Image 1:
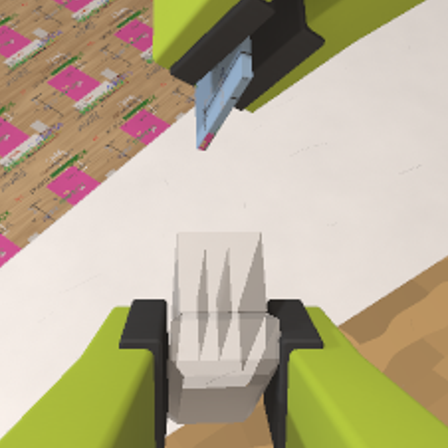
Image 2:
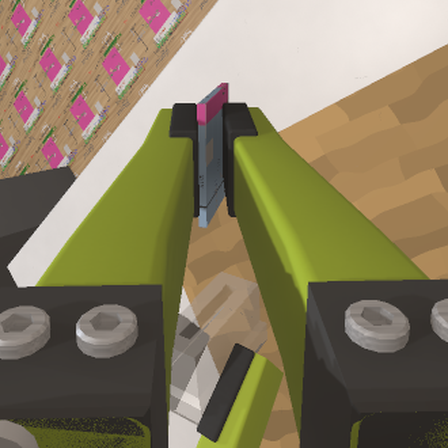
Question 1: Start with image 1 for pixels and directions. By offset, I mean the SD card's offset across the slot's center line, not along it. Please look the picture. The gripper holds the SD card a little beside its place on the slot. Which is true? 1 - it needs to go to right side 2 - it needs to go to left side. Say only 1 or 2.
2

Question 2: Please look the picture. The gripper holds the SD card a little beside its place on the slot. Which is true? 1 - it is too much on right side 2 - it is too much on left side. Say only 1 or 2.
1

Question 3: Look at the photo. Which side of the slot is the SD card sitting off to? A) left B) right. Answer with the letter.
B

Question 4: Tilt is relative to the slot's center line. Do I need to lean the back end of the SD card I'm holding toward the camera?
Yes.

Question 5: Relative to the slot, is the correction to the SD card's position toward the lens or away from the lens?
Toward the lens
